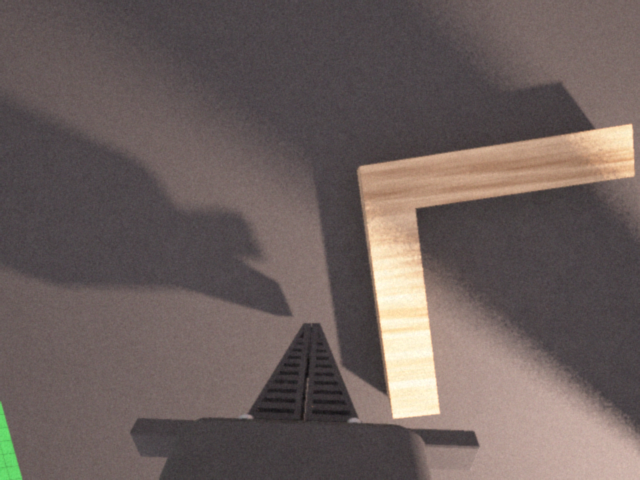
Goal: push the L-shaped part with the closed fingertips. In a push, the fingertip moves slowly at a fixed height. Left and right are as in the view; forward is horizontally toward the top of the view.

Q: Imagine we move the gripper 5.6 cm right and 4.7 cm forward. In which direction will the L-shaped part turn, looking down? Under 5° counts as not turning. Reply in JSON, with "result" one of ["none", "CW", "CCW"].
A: {"result": "none"}
